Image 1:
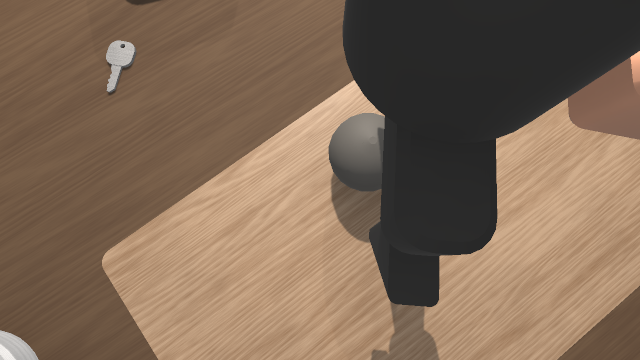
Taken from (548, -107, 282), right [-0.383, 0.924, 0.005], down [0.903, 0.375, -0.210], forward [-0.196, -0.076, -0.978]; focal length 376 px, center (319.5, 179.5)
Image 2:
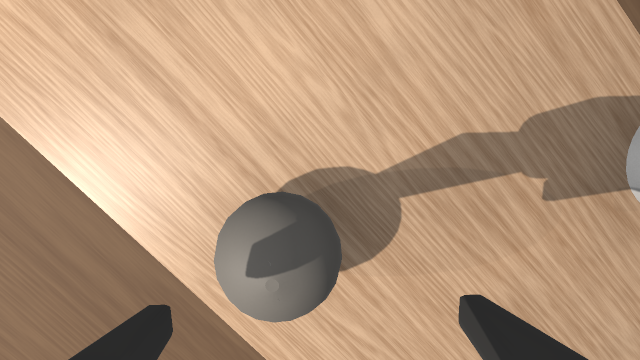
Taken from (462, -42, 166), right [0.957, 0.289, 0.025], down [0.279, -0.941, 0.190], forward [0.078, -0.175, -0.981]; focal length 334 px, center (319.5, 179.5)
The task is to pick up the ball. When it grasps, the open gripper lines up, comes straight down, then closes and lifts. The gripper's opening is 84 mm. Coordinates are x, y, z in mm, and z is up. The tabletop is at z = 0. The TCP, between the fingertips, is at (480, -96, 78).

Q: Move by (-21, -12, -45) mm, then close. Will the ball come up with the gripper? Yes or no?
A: Yes

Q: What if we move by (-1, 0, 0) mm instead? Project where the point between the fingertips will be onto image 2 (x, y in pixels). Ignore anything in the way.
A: (314, 313)

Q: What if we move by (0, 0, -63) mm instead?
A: (314, 237)

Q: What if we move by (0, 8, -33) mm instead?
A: (321, 246)

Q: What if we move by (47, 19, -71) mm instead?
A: (414, 222)

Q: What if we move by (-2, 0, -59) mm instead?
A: (310, 239)

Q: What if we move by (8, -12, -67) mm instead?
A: (323, 260)
